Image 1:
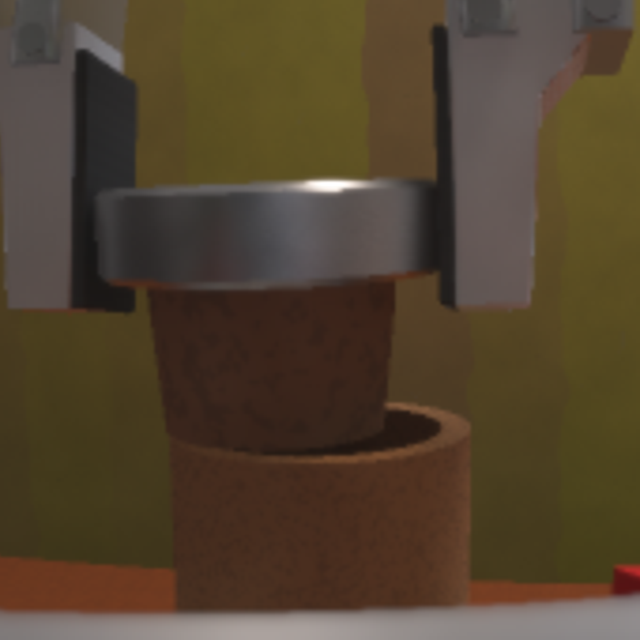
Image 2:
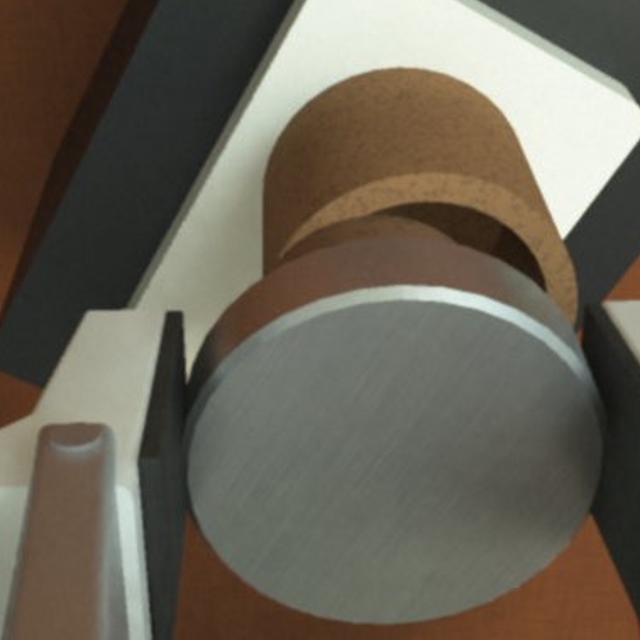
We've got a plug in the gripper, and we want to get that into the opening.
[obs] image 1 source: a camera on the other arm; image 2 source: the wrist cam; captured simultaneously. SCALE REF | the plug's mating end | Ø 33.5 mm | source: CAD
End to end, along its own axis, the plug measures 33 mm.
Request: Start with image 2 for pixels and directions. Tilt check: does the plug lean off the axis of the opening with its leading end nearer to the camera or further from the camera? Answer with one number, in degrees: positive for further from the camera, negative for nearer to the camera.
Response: 0.0
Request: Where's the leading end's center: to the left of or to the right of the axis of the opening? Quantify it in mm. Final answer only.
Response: left, 6.1 mm
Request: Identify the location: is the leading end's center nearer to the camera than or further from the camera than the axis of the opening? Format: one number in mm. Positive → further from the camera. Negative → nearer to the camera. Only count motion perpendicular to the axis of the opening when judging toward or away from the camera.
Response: -1.3
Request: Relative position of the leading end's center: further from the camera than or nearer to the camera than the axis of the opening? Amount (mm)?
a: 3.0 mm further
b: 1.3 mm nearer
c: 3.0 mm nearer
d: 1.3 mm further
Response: b
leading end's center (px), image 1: (275, 426)
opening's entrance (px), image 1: (319, 428)
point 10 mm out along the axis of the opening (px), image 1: (318, 356)
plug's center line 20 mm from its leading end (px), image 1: (271, 282)
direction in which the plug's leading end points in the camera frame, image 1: [0.04, 1.00, 0.06]
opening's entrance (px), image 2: (419, 318)
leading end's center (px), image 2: (371, 318)
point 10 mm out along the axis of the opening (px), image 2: (427, 359)
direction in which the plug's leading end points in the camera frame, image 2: [-0.01, -0.58, 0.82]
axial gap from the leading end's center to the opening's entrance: 0.1 mm
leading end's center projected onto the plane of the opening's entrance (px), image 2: (371, 318)
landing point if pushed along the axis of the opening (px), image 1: (275, 427)
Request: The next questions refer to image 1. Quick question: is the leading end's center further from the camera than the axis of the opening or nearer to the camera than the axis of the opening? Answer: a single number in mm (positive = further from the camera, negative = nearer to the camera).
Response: 1.3
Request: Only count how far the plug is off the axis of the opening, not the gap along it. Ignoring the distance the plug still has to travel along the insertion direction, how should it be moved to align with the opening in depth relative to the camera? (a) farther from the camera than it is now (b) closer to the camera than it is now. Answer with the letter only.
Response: b
